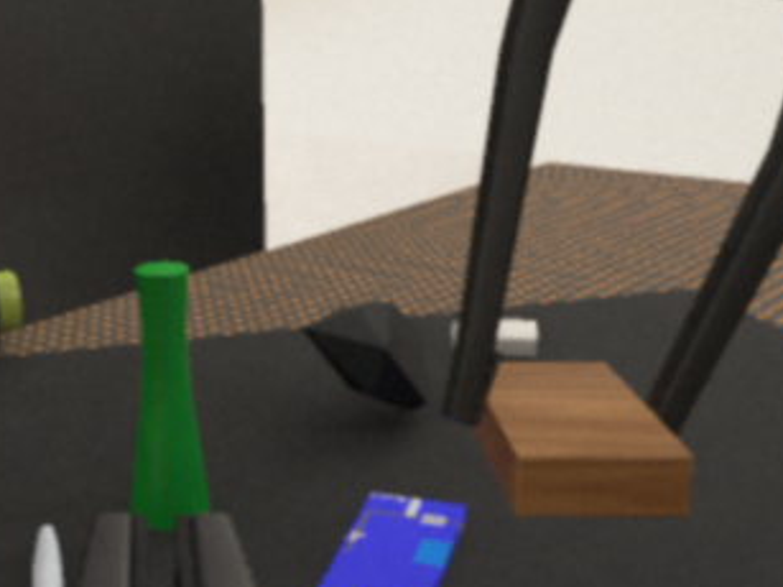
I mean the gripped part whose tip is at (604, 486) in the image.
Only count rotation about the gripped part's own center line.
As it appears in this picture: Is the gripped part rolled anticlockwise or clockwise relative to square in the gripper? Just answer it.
Anticlockwise

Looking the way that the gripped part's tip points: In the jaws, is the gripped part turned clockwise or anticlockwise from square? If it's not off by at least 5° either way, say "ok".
Clockwise

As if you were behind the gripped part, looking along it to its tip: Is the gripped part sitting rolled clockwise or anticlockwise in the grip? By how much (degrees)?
21.5° clockwise

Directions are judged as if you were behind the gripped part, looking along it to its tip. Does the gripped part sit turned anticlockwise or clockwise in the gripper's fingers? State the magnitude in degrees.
21.5° clockwise
